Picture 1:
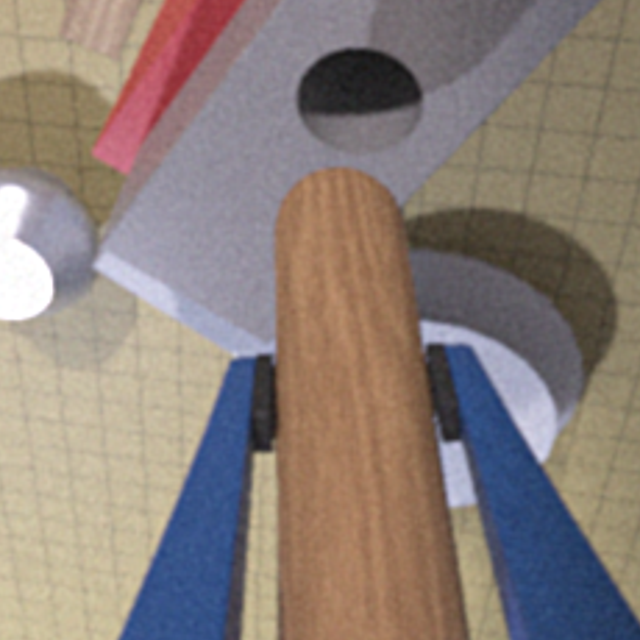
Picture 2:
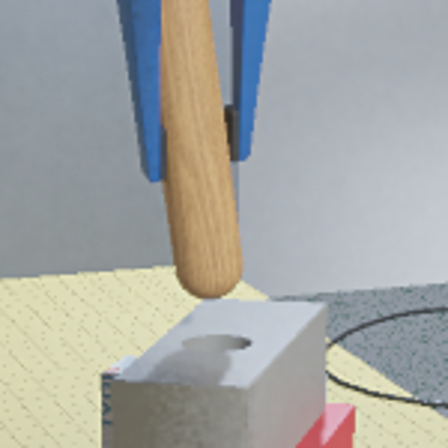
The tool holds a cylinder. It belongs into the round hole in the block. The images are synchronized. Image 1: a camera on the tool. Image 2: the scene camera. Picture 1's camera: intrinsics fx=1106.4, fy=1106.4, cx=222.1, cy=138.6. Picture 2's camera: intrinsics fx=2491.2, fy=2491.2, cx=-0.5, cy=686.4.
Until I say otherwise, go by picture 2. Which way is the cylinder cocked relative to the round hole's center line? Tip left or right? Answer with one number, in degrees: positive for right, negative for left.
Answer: +8
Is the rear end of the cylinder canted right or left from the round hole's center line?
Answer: Left
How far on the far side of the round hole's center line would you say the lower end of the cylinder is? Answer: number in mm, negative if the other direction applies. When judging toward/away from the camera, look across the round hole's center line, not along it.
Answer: +10.1
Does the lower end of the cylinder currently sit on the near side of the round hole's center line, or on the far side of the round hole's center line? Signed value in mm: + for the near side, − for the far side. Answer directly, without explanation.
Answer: -10.1
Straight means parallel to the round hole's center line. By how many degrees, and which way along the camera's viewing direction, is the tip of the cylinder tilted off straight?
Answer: 2° away from the camera
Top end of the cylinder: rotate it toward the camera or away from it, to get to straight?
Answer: Away
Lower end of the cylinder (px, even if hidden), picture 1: (336, 192)
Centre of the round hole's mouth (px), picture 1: (359, 102)
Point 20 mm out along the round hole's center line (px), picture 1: (348, 180)
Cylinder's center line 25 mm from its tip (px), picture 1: (345, 309)
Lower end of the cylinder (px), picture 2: (213, 298)
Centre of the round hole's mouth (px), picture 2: (216, 343)
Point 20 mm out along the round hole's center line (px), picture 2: (216, 268)
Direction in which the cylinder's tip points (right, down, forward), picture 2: [0.17, 0.91, 0.39]
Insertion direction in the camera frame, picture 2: [0.03, 0.93, 0.37]
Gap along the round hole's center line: 9.8 mm
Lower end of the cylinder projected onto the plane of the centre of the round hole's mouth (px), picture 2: (213, 334)
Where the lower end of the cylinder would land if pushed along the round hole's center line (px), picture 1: (341, 155)
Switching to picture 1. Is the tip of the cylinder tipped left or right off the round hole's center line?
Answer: Left
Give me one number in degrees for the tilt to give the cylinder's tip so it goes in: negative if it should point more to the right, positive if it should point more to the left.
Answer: -8°
